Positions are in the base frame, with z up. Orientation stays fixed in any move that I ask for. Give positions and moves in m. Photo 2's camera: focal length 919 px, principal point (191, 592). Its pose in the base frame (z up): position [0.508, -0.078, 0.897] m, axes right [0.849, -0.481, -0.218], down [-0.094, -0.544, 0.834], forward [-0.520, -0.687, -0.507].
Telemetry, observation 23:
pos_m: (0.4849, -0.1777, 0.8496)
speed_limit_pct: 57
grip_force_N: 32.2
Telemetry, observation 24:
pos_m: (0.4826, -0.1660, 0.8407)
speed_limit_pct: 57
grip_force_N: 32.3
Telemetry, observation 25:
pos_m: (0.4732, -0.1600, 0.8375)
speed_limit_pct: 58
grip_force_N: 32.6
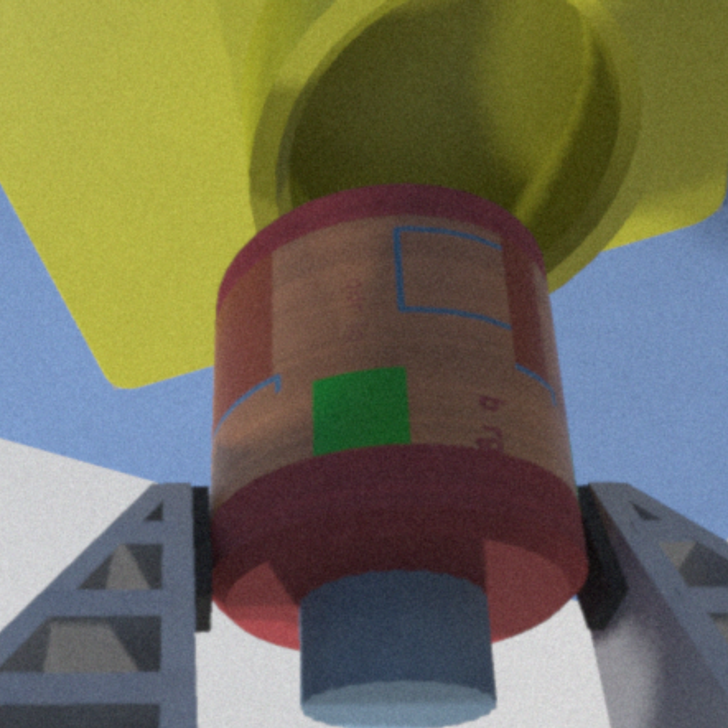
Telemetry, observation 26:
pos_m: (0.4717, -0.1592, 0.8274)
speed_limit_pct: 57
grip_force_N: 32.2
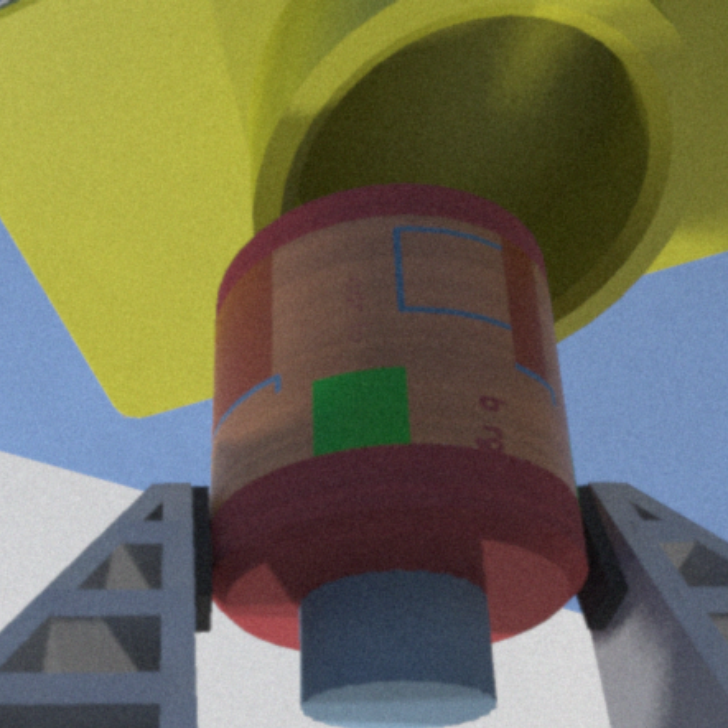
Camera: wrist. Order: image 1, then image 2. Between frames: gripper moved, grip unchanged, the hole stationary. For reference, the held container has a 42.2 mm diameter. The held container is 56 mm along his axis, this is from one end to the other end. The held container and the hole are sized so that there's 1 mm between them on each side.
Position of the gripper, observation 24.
(0.4826, -0.1660, 0.8407)

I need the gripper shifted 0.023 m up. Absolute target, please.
(0.4717, -0.1592, 0.8504)

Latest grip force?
32.2 N
